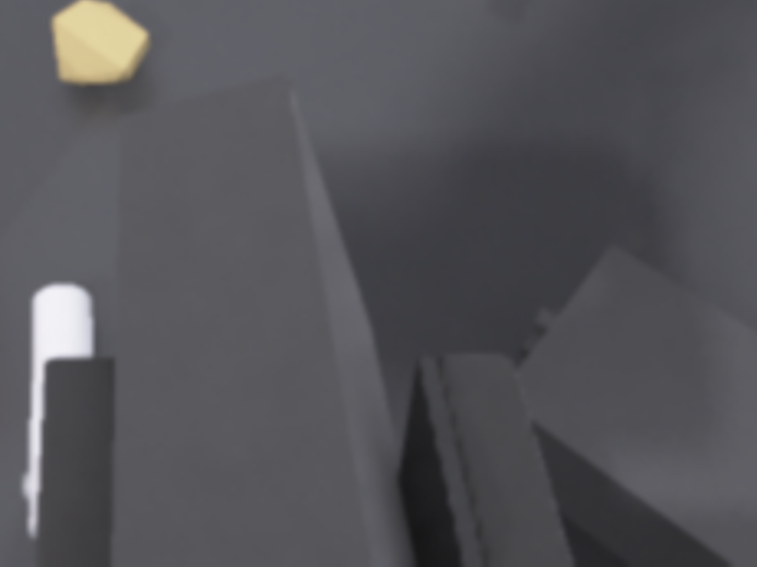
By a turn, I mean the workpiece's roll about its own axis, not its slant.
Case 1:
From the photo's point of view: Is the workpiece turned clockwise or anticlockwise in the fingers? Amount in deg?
18° anticlockwise
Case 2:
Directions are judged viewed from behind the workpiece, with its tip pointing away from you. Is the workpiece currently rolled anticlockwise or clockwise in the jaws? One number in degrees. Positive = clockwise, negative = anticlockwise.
-18
